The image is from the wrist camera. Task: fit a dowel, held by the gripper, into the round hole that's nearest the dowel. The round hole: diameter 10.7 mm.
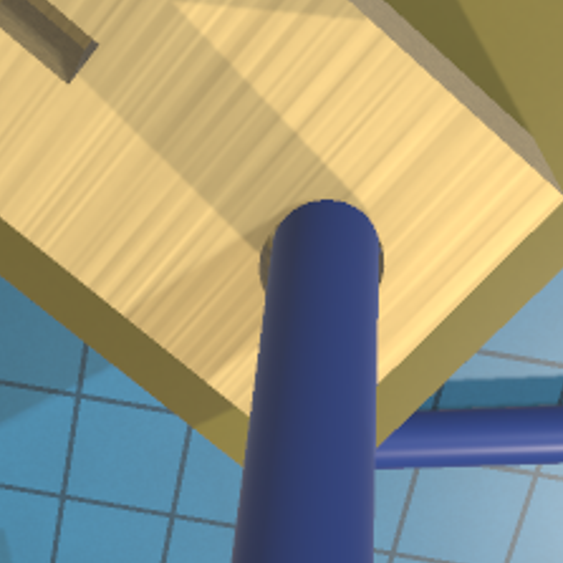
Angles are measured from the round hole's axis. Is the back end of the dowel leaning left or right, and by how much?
Left, 4°
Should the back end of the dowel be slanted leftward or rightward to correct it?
It should be slanted rightward.
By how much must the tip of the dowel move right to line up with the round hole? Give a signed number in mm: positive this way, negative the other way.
-0.5
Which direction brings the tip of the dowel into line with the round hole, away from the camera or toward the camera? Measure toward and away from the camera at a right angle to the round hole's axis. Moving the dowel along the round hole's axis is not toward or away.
away
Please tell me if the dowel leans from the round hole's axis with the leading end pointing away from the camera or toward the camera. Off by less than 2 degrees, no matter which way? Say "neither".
toward
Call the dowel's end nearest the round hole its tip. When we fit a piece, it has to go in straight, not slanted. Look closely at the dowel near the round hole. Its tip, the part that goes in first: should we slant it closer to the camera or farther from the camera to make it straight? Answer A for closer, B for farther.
B
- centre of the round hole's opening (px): [321, 266]
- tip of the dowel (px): [325, 249]
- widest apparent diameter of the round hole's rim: 127 px
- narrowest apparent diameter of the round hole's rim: 118 px
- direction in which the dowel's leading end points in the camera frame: [0.16, -0.64, 0.75]
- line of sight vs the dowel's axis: 27 degrees
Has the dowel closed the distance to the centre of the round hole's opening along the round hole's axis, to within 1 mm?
yes
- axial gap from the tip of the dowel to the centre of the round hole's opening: 0.9 mm
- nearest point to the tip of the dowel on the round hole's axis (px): [321, 269]
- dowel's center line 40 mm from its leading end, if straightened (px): [344, 454]
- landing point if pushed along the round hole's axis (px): [325, 246]
